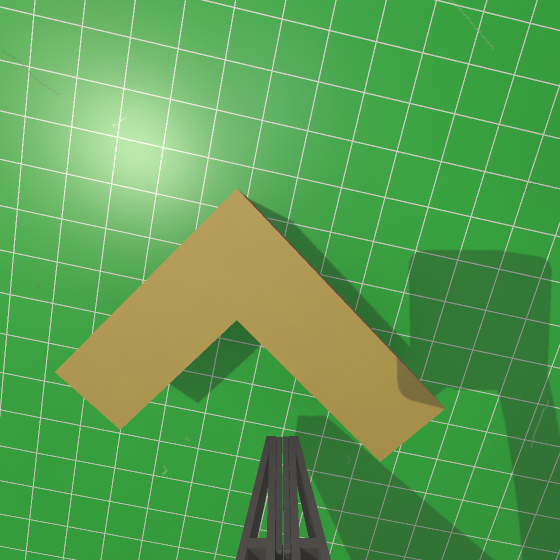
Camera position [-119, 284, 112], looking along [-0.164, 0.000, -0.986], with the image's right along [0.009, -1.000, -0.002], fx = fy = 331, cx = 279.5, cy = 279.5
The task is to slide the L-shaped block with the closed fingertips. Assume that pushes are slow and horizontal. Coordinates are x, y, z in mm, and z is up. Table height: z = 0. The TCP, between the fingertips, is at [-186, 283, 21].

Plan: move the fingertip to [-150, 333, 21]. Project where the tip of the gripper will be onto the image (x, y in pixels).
[107, 335]

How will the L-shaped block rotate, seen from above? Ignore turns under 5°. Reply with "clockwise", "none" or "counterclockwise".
clockwise

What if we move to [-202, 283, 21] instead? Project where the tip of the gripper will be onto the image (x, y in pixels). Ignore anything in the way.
[281, 496]

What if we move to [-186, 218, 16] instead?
[483, 439]
